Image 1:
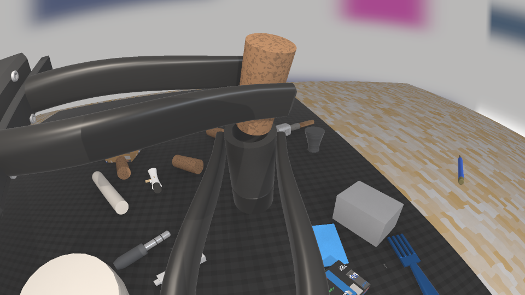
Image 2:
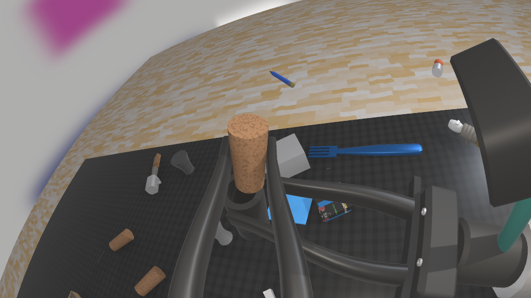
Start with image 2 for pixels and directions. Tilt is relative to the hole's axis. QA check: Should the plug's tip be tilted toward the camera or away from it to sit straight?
The tip should be tilted 7° away from the camera.

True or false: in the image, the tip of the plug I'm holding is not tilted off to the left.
False

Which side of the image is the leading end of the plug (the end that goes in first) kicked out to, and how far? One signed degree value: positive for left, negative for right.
8°

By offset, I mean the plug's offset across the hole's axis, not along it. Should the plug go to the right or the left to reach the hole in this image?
The left

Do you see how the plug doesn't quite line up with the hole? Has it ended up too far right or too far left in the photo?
It's ended up too far right.

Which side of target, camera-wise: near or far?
Near.

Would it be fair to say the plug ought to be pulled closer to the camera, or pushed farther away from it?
pushed
